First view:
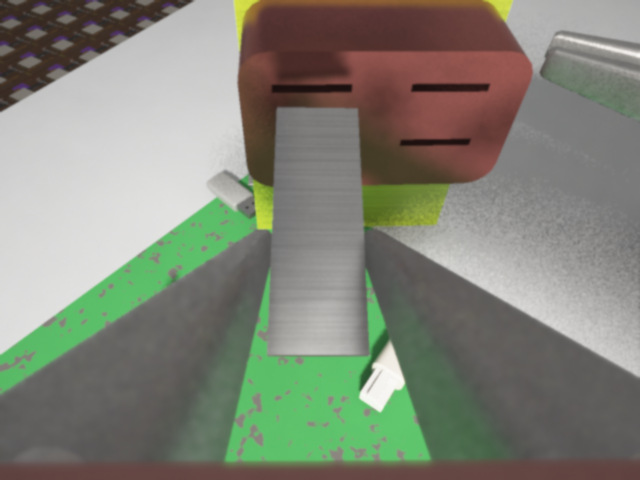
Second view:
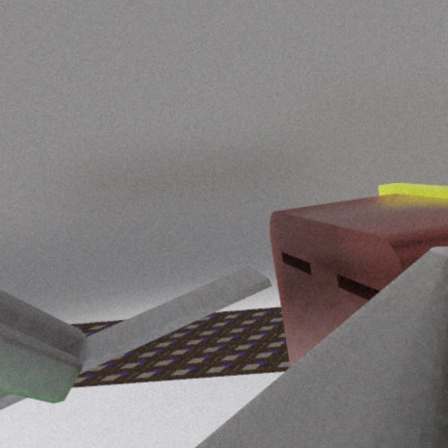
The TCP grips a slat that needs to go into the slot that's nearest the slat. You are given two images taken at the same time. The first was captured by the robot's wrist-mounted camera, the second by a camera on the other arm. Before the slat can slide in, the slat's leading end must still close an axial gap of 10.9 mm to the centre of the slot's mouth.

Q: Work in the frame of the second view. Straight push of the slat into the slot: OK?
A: No. Tilt the slat's tail end 14° up in the image and 5° toward the camera, pivoting on its tip. Shift the slat 0.0016 m up in the image and 0.0011 m away from the camera. Then slide it straight in.
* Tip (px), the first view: (317, 109)
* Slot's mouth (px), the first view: (312, 88)
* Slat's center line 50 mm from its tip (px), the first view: (317, 238)
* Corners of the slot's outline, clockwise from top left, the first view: (271, 84), (352, 84), (351, 92), (271, 93)
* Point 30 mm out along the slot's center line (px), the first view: (316, 141)
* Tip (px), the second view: (260, 275)
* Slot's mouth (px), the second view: (295, 262)
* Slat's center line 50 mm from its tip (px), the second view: (78, 356)
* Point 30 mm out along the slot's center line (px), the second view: (187, 282)
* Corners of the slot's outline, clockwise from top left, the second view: (281, 251), (310, 263), (311, 275), (283, 262)
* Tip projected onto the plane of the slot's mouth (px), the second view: (297, 268)
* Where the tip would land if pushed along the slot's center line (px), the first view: (315, 91)
